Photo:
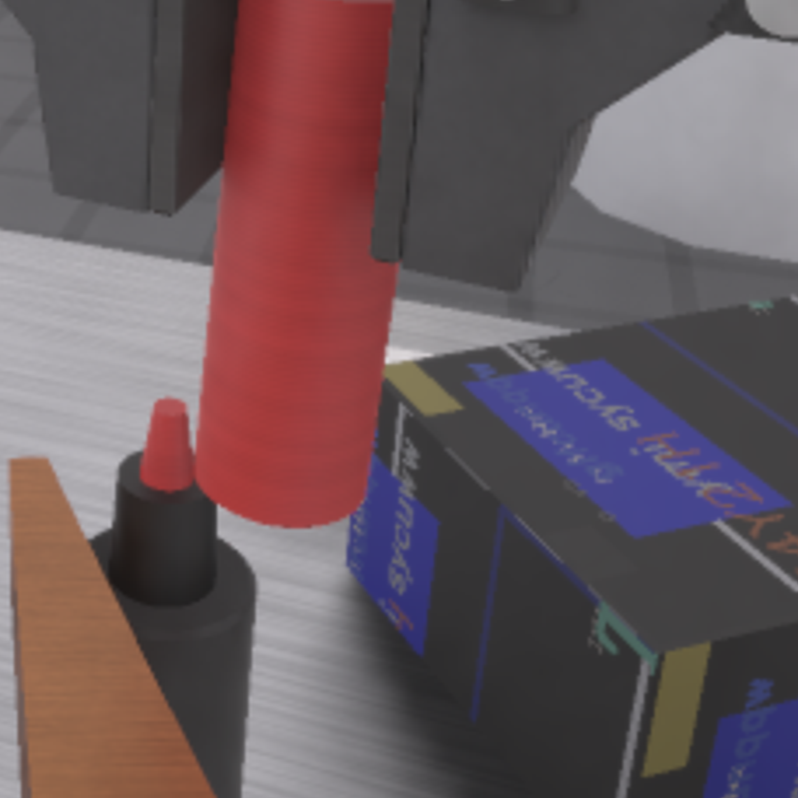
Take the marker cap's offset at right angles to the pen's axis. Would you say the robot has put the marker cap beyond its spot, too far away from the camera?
No
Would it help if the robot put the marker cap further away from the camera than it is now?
Yes
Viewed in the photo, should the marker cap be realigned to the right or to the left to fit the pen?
Left
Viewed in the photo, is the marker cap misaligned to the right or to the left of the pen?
Right
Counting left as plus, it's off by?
-9.3 mm
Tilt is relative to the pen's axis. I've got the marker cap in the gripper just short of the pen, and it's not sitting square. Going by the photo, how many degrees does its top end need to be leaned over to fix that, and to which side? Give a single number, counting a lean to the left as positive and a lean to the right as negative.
2°
